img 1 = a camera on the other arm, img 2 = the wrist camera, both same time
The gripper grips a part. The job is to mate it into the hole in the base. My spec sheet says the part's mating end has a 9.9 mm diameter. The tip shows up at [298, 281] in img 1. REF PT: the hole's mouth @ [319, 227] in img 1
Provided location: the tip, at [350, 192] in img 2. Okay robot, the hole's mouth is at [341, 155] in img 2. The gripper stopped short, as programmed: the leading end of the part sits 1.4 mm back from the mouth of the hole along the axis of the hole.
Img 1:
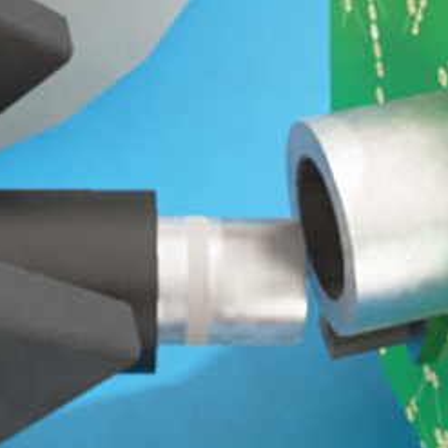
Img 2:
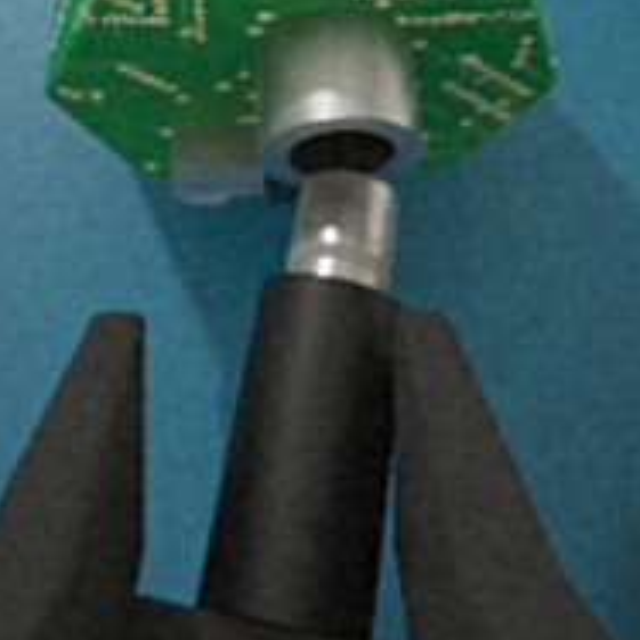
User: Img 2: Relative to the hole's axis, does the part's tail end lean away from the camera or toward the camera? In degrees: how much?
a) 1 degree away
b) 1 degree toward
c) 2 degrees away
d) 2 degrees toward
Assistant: d

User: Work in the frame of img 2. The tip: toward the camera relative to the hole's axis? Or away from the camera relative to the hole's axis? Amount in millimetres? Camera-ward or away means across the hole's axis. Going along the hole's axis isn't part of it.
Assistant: 5.8 mm away

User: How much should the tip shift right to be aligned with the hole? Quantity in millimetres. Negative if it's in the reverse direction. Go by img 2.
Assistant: -0.6

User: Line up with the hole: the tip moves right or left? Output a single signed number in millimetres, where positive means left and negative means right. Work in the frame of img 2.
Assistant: +0.6

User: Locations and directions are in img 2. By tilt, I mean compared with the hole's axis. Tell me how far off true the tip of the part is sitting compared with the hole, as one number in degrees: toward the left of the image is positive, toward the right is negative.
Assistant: -13°

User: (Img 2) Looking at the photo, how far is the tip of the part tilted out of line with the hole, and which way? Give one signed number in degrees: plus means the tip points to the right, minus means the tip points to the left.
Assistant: 13°
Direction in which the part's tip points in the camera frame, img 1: [1.00, 0.00, 0.02]
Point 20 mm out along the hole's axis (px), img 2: [360, 377]
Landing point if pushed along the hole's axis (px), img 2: [349, 179]
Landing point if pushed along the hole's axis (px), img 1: [315, 277]
